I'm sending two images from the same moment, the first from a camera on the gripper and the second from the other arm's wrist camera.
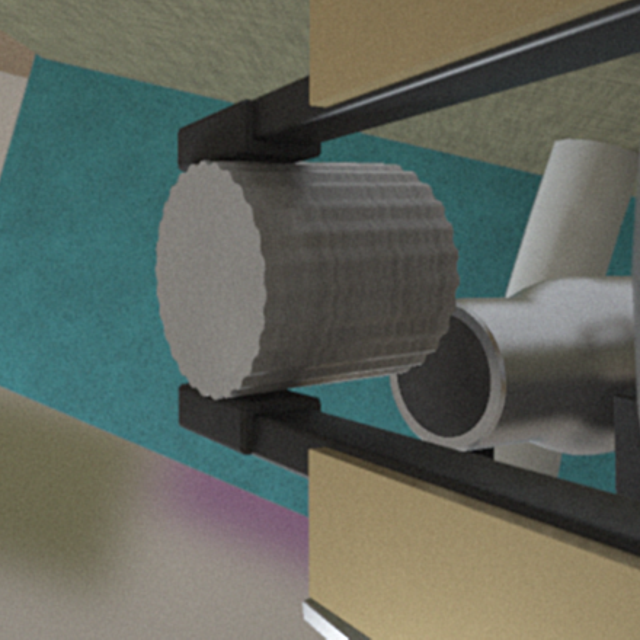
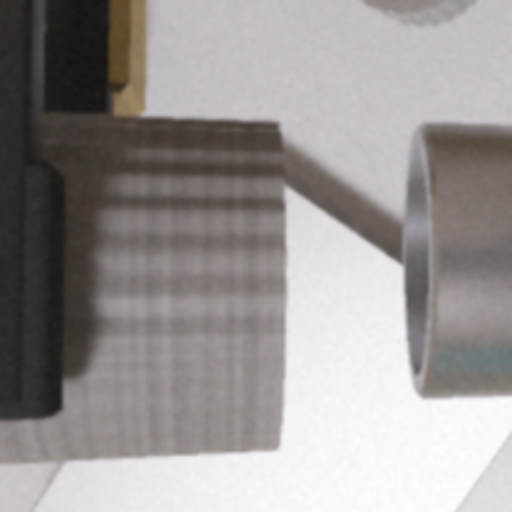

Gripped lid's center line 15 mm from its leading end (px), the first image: [294, 274]
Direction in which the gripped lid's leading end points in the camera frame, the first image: [0.91, -0.06, 0.41]
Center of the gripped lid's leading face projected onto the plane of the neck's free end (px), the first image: [434, 269]
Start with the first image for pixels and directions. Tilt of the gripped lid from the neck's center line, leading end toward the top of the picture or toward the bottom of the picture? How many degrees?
Up, 3.0°
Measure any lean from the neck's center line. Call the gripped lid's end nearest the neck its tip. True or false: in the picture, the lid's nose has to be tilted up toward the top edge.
False
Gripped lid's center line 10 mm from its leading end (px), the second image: [166, 286]
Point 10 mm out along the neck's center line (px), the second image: [294, 261]
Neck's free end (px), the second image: [415, 261]
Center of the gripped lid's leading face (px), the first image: [377, 269]
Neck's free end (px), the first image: [439, 374]
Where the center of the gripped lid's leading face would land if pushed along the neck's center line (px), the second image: [398, 285]
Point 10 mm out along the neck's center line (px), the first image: [389, 378]
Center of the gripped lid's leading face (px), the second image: [277, 285]
